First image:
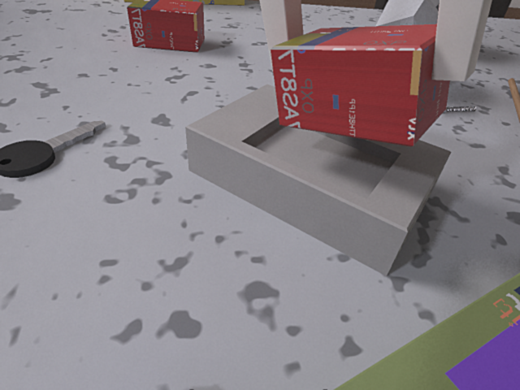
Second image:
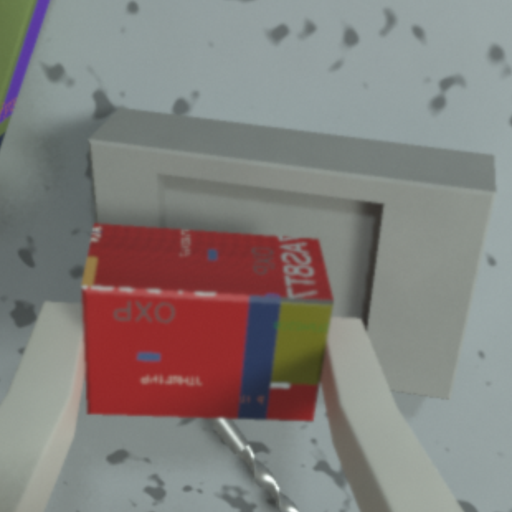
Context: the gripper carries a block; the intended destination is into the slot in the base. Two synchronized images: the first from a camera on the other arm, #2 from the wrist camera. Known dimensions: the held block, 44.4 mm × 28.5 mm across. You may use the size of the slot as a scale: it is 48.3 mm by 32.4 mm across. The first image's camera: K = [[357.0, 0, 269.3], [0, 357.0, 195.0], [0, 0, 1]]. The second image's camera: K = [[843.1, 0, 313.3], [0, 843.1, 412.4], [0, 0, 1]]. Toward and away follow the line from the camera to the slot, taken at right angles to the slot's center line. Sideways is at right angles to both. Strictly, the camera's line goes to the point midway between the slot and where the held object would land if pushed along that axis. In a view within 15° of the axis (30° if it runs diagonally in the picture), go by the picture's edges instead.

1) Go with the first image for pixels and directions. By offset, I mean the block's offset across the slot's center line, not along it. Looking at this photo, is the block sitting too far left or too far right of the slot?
It's sitting too far right.

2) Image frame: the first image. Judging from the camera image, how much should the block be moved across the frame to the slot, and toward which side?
10.3 mm toward the left

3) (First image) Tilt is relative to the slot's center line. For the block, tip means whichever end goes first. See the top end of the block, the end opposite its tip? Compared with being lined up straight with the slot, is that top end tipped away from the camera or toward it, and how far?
Away from the camera, 4.9 degrees.

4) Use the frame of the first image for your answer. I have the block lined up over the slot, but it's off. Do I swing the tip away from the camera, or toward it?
Away from the camera.

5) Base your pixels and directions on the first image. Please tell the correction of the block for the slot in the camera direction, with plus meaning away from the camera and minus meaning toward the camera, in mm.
+1.5 mm

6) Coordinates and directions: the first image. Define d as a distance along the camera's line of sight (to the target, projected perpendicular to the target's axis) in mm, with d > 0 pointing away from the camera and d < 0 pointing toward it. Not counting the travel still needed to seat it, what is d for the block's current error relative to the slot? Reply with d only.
-1.5

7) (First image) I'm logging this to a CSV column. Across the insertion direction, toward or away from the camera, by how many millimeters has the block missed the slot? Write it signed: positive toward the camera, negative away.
1.5

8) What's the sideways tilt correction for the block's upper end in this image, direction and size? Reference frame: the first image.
Right, 14.1°

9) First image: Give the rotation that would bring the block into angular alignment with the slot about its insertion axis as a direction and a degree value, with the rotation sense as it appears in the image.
anticlockwise 3.4 deg

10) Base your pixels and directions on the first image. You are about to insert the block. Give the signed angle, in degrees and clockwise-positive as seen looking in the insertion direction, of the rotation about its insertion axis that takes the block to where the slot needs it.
-3.4°

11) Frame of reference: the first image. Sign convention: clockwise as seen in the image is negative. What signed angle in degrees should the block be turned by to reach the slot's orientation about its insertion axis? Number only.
3.4
